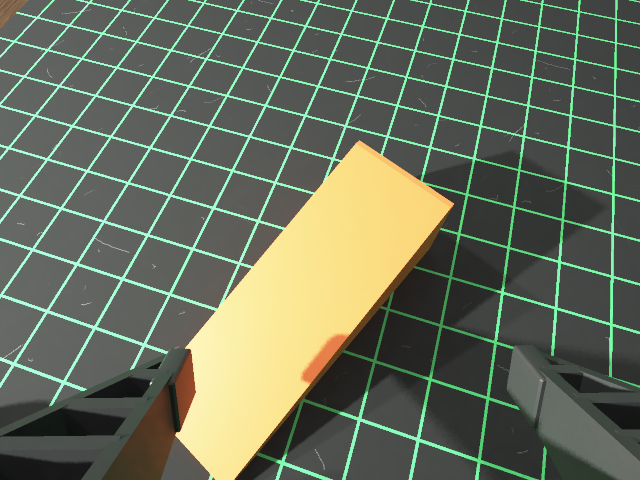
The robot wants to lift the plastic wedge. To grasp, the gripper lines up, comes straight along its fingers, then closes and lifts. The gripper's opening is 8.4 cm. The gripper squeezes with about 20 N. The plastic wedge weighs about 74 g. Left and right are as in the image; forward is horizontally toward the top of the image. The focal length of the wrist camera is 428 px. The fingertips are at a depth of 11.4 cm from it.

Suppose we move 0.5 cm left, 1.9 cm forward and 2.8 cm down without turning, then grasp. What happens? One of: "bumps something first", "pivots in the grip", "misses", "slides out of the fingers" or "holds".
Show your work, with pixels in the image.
Open fingertips: (207, 328) and (451, 326)
Their height above the table: 0.8 cm
Way in: a finger hits the plastic wedge at (200, 357).
Answer: bumps something first

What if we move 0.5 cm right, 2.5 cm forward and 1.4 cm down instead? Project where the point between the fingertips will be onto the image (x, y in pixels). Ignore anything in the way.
(361, 296)

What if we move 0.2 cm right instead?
(361, 369)

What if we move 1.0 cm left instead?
(315, 369)

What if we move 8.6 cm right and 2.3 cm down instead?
(618, 382)

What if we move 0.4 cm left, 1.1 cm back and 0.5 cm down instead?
(335, 413)

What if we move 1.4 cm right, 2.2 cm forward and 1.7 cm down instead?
(389, 308)

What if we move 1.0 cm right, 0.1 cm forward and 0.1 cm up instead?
(389, 364)

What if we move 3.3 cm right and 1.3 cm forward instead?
(470, 323)
